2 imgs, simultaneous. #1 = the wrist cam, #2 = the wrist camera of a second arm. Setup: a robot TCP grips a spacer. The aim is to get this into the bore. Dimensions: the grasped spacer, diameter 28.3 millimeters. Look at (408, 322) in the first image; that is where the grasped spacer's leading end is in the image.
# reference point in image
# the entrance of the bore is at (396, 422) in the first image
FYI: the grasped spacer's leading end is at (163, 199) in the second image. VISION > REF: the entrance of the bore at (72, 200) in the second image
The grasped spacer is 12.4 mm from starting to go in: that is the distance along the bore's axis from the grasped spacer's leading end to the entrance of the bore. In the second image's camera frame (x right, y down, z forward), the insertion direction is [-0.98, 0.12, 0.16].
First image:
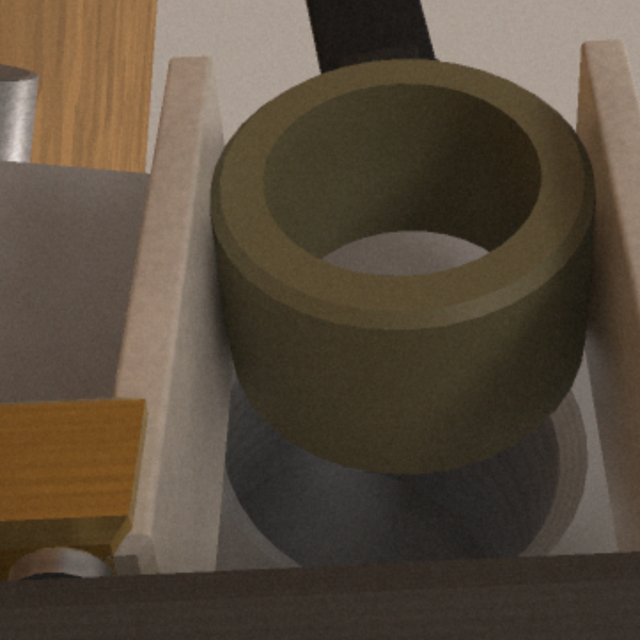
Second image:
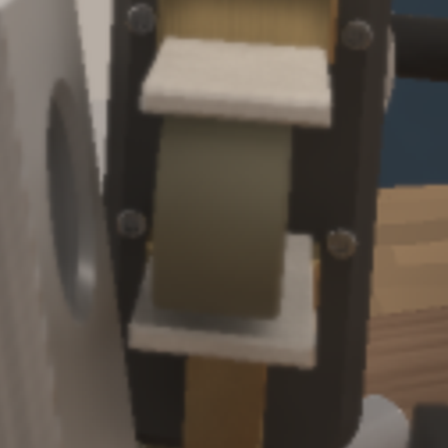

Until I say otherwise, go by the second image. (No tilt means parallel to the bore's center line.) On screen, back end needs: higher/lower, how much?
Higher, 10°
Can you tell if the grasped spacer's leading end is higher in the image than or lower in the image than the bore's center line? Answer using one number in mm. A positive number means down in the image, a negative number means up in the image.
+1.0
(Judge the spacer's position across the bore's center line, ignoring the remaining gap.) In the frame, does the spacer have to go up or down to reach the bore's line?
It has to go up in the frame.
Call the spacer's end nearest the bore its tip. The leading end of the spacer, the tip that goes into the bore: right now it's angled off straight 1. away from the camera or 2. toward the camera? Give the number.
2
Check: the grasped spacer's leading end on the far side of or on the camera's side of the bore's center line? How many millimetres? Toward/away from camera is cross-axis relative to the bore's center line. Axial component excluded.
camera's side, 0.1 mm
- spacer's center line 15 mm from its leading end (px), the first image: (402, 185)
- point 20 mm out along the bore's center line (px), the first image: (434, 261)
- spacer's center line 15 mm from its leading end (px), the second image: (275, 210)
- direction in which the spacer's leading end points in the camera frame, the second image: [-0.99, -0.06, 0.16]
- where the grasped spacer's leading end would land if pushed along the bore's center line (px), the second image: (72, 207)
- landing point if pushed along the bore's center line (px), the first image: (385, 418)
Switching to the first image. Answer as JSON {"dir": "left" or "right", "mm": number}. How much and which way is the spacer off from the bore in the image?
{"dir": "left", "mm": 1.0}
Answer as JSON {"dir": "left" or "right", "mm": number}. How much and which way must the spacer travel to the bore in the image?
{"dir": "right", "mm": 1.0}
